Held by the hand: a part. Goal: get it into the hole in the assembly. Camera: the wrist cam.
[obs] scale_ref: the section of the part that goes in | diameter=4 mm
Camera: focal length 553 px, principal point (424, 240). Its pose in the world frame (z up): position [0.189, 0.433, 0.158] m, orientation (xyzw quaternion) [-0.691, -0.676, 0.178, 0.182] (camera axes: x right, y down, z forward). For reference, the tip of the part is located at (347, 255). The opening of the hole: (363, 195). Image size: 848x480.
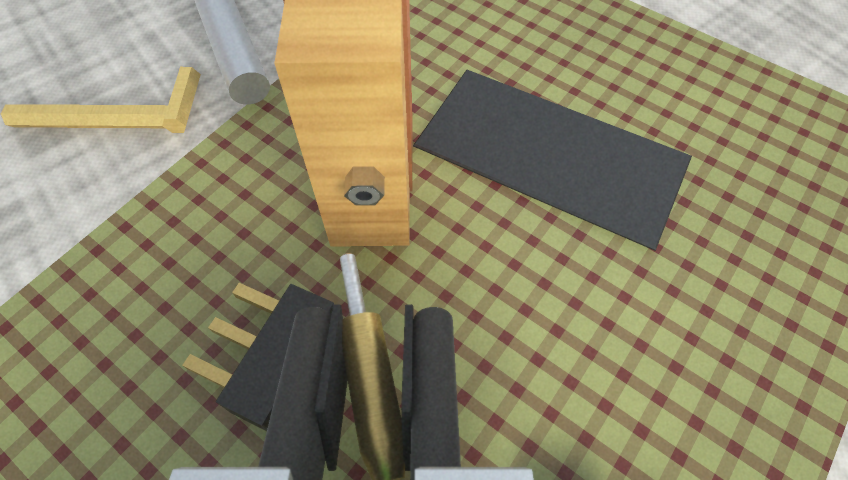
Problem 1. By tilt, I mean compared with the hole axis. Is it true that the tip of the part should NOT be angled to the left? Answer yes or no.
yes
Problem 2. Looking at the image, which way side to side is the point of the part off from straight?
Left
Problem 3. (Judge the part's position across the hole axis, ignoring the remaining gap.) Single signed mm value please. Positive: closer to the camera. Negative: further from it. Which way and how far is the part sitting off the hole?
-7.5
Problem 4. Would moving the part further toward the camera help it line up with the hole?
Yes
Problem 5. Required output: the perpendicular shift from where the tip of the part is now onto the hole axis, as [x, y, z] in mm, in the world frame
[0.0, 4.5, 7.0]
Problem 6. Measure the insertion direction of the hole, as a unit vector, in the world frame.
[-1.00, 0.01, 0.00]
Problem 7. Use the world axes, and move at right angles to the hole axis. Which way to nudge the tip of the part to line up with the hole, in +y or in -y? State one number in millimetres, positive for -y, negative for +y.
-4.5
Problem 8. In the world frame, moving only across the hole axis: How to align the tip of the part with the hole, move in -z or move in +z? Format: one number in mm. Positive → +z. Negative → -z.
7.0
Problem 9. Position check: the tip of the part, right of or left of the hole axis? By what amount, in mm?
left, 3.5 mm
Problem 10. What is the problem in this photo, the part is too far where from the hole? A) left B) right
A
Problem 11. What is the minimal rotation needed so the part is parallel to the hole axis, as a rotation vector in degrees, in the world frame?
[0, -3, -12]
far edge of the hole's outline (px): (363, 200)
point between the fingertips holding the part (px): (375, 336)
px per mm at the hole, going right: 3.9
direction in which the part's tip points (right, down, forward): [-0.23, -0.87, 0.44]
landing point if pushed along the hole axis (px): (349, 210)
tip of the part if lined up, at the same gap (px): (361, 242)
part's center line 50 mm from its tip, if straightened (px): (334, 463)
